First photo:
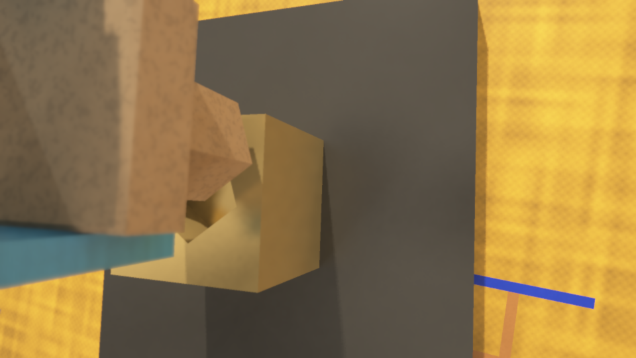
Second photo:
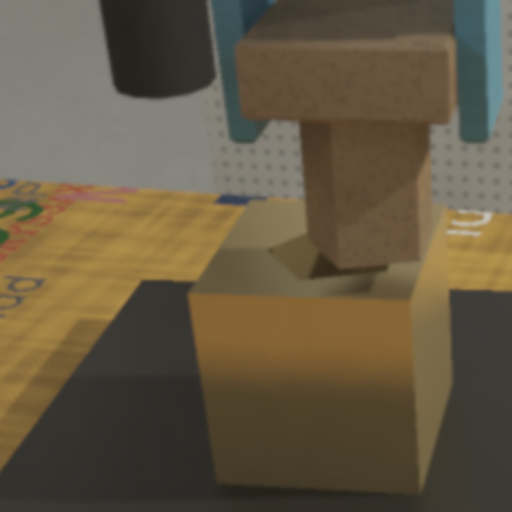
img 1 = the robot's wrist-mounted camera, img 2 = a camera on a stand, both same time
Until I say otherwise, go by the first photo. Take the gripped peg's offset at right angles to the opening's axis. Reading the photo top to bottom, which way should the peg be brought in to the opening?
Toward the bottom

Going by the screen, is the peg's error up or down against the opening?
The error is up on the screen.

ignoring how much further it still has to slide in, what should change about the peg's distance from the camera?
make it farther

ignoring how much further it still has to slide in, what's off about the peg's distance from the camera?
it's too close

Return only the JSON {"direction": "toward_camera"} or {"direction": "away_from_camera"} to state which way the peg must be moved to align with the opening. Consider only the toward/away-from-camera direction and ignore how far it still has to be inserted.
{"direction": "away_from_camera"}
